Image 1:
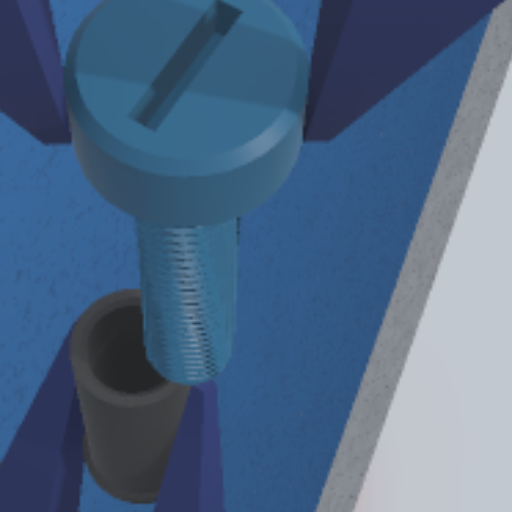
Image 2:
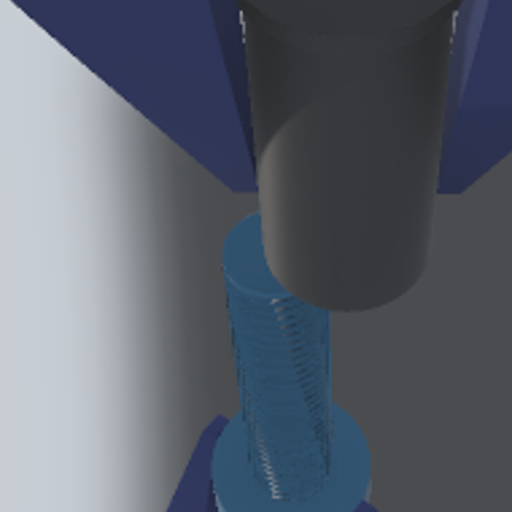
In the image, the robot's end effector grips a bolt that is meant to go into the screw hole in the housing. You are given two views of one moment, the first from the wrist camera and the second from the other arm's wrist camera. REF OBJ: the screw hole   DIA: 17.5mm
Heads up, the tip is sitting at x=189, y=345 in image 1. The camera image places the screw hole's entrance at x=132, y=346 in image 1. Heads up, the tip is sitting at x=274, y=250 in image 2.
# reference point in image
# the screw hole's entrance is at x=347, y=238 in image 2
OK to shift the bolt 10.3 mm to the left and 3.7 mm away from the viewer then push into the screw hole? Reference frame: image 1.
Yes. It's already straight, so go ahead.
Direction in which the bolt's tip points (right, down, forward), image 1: [-0.01, 0.52, 0.85]
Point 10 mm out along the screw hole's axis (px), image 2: x=347, y=276
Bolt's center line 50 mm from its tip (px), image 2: x=286, y=405
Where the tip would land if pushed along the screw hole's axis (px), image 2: x=272, y=221
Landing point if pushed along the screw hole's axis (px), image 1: x=189, y=361
